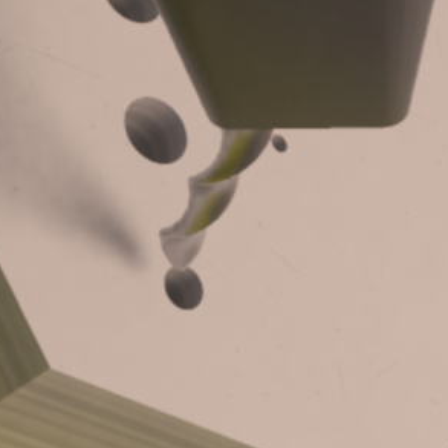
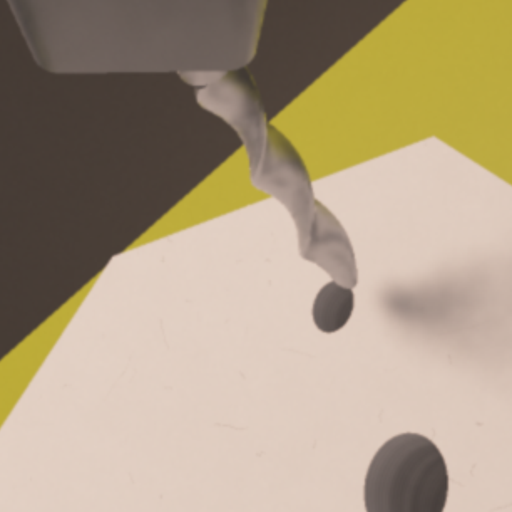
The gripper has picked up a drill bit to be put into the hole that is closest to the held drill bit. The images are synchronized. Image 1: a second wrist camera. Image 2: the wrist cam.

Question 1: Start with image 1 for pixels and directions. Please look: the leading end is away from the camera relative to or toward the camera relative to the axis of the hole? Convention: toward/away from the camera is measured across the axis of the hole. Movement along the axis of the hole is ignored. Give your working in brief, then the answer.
Image 1: leading end at [173, 250], hole at [183, 287]
Image 2: leading end at [339, 270], hole at [332, 306]
Let g be the gap along the axis, d the offset away from image 1's camera, and s the offset downward in image 1
s ≈ -3.7 mm
In image 1 it looks 0.9 mm out along the axis: 0.65 g + 0.76 d + 0.02 s = 0.9
In image 2 it looks -3.0 mm across the axis (down is positive): 0.99 d - 0.1 s = -3.0
Solving: g = 5.5 mm, d = -3.4 mm
So: Toward
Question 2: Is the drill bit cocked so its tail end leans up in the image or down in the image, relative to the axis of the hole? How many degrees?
Up, 11°
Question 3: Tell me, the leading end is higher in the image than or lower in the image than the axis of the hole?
Higher
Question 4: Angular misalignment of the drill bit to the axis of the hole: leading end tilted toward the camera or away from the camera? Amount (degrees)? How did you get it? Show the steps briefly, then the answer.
Leading end at [173, 250]
20 mm back along its center line: [227, 160]
If it were straight, that would be at [296, 167]
The difference has a component of 44.0 px toward the camera
At about 7.61 px/mm, that's 44.0 / 7.61 = 5.8 mm
Its tail end leans asin(5.8 / 20) = 17° that way, so its leading end points away from the camera
So: Away, 17°
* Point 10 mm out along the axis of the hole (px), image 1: [240, 250]
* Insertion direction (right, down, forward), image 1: [-0.66, 0.52, 0.54]
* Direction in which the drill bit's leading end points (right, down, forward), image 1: [-0.37, 0.59, 0.72]
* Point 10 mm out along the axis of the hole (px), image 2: [264, 270]
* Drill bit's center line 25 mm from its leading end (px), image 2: [238, 110]
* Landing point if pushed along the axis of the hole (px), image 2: [376, 290]
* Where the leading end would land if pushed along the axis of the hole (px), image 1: [144, 271]
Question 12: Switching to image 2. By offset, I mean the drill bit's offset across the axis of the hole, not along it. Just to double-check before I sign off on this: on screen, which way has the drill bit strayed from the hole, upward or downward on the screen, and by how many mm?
Upward, 3.1 mm
